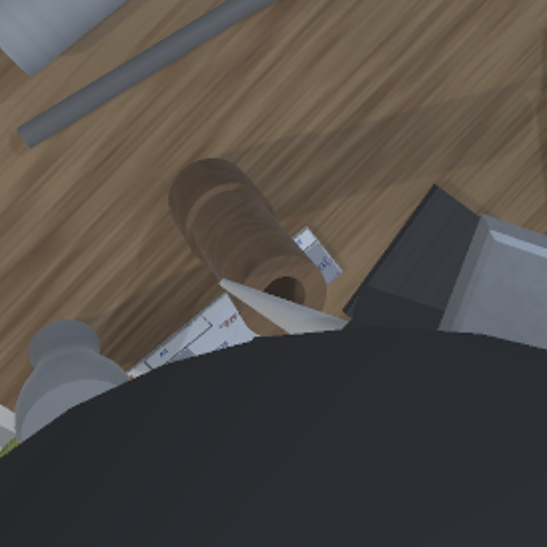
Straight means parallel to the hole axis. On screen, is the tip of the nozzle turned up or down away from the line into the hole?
down

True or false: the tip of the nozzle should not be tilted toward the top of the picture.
False

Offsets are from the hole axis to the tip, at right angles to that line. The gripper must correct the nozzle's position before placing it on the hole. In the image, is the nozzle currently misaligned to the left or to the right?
To the left

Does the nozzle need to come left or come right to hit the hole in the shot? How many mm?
Right, 14 mm

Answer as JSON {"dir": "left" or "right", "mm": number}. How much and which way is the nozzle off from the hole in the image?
{"dir": "left", "mm": 14}

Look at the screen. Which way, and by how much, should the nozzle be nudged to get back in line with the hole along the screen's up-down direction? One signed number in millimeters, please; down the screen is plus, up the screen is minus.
+7 mm

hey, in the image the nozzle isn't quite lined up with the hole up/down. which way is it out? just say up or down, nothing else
up

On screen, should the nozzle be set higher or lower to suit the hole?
lower

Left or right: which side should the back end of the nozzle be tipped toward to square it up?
Left

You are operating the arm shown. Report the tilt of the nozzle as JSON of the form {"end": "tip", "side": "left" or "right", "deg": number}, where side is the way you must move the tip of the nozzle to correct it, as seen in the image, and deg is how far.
{"end": "tip", "side": "right", "deg": 18.1}
